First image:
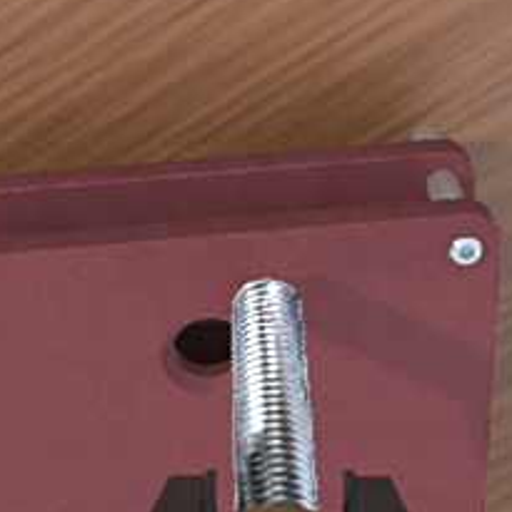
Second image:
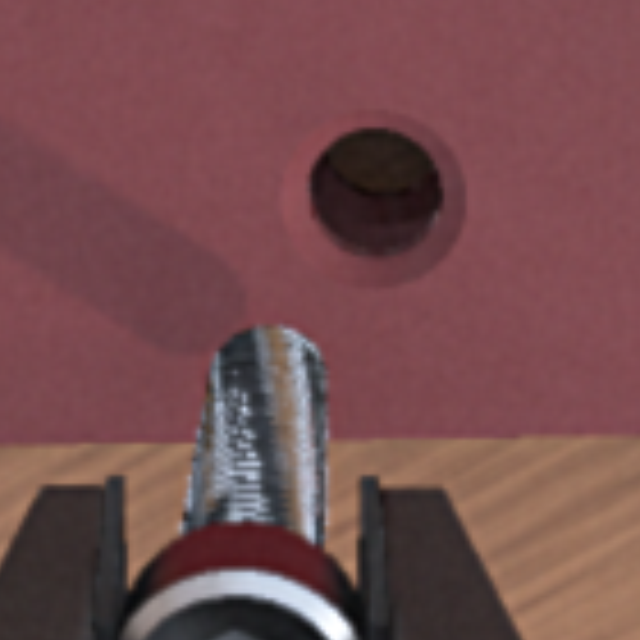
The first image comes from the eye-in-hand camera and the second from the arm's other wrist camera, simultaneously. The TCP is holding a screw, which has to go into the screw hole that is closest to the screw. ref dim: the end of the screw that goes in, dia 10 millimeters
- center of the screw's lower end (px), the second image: (267, 380)

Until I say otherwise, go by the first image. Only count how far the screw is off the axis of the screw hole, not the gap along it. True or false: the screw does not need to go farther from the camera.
False
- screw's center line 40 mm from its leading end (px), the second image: (248, 581)
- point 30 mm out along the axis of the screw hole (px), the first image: (219, 490)

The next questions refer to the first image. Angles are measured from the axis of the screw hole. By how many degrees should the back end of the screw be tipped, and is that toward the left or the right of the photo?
3°, toward the right.

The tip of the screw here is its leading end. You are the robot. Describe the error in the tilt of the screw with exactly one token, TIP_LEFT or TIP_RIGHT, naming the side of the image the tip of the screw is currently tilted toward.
TIP_RIGHT
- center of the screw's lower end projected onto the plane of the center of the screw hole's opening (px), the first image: (263, 279)
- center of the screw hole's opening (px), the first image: (210, 355)
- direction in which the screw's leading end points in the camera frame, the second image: [0.02, -0.29, 0.96]
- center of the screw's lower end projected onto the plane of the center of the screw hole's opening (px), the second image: (274, 353)
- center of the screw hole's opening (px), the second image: (373, 200)
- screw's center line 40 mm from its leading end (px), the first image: (276, 501)
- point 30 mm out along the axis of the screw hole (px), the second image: (357, 315)
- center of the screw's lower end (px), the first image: (266, 305)
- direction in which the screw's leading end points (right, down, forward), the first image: [-0.05, -0.62, 0.78]
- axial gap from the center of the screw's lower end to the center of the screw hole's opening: 6.6 mm

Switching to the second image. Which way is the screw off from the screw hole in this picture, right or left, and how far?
Left, 5.8 mm

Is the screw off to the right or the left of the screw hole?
It's off to the left.

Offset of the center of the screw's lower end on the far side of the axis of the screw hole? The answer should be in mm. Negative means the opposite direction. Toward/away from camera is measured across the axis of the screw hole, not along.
14.8

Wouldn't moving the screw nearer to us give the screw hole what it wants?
Yes
